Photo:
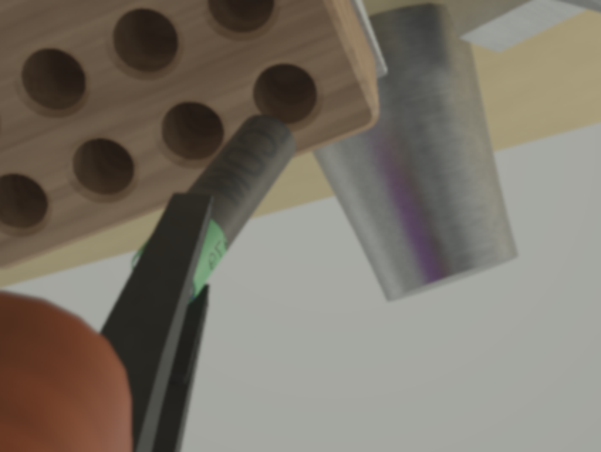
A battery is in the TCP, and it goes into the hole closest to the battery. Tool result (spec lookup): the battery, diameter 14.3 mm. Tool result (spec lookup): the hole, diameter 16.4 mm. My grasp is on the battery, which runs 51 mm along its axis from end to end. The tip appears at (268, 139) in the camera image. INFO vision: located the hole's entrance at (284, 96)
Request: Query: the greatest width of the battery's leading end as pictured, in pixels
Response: 60

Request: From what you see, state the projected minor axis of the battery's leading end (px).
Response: 44

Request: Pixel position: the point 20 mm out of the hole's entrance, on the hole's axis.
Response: (278, 125)

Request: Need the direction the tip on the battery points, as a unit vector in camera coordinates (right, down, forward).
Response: [0.35, -0.54, 0.76]

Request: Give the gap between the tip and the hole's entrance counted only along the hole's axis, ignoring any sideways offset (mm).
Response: 17

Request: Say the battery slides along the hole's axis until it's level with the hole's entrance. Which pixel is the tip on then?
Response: (274, 114)

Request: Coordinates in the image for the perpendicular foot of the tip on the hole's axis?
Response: (279, 120)

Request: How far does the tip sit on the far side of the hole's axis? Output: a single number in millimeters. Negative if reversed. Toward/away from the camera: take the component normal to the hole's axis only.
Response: 5

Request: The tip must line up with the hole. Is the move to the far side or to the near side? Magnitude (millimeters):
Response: 5 mm to the near side

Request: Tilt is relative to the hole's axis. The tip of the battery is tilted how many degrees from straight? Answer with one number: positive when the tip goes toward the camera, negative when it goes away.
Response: +17.2°
